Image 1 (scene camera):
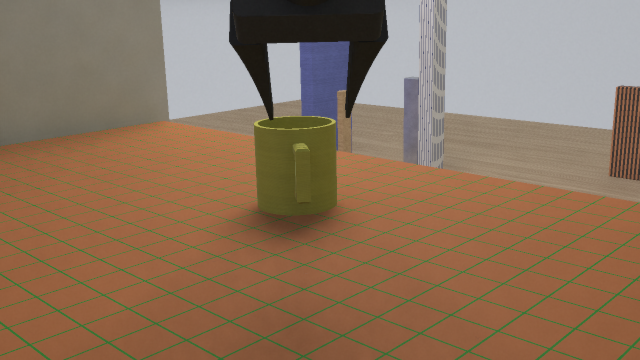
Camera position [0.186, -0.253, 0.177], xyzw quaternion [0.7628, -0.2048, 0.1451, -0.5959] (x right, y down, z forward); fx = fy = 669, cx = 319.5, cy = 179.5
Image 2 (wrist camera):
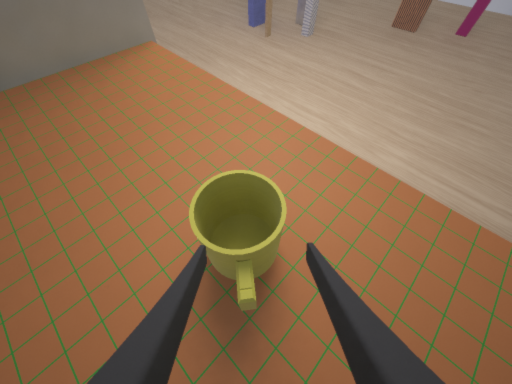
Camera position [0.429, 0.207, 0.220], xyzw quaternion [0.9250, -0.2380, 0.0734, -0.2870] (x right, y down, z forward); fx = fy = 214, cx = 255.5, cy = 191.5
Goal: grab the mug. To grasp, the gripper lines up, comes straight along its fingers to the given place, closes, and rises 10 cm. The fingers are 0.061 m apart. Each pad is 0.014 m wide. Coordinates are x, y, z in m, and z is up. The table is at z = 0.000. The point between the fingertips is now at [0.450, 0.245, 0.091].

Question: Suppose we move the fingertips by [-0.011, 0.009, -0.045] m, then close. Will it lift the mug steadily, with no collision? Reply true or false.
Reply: true

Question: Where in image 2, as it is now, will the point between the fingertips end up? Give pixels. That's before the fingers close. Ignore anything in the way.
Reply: [239, 268]

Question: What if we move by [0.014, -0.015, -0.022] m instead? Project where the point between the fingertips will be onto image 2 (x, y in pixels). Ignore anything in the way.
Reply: [285, 271]

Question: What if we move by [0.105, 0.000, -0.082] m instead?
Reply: [343, 230]
